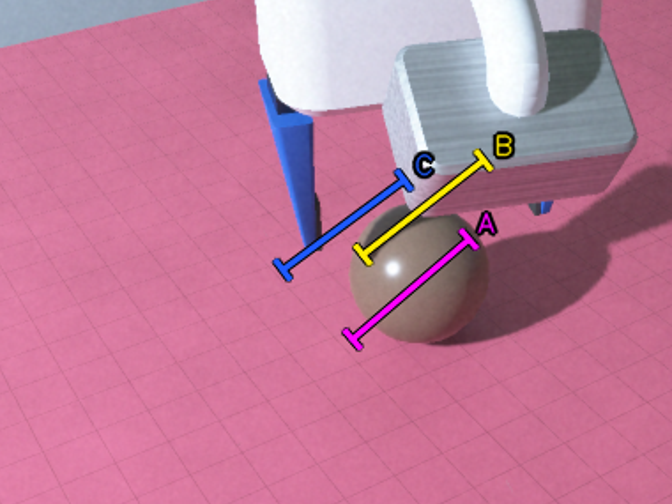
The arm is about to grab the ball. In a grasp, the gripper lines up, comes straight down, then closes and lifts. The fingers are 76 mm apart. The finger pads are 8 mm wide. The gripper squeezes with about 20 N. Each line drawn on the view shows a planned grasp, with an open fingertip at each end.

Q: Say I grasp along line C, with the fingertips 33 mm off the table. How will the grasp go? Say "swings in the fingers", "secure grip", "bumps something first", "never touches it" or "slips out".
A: never touches it
